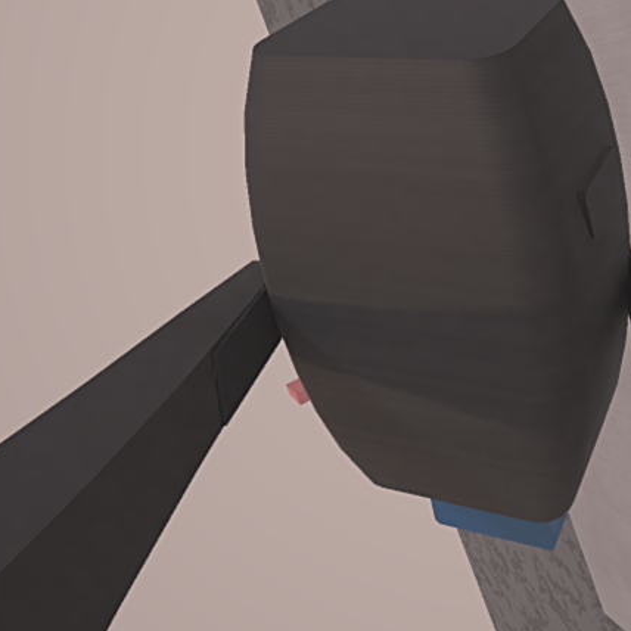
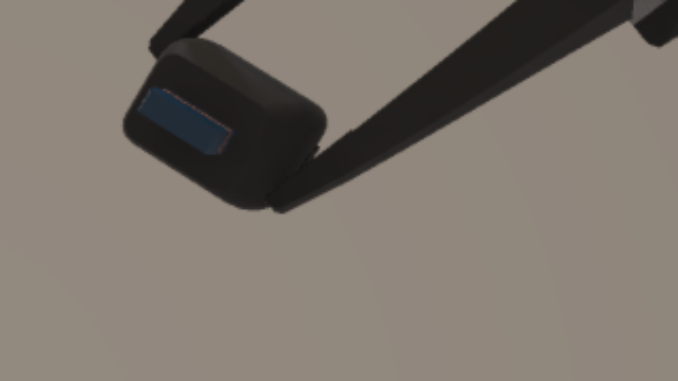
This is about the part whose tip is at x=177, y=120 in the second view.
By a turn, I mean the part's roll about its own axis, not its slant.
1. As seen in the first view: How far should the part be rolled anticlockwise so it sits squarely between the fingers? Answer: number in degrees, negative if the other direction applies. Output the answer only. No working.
19
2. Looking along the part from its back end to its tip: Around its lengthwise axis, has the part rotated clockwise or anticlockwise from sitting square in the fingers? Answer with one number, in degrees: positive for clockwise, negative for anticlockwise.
19
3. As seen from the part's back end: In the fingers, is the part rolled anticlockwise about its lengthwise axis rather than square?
No
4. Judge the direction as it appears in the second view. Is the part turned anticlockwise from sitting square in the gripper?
Yes
